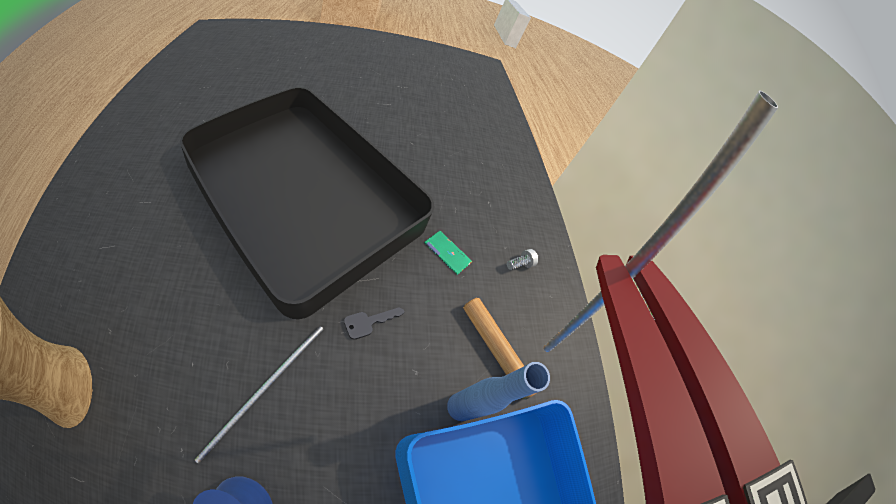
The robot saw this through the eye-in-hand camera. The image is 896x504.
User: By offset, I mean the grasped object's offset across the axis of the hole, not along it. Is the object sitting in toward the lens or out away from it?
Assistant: out

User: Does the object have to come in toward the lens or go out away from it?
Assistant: in

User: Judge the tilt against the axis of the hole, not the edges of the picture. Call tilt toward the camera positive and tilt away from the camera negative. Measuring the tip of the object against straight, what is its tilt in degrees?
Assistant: -17°

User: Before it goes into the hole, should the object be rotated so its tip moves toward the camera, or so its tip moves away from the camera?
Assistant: It should be rotated so its tip moves toward the camera.

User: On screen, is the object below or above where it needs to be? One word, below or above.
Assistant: above
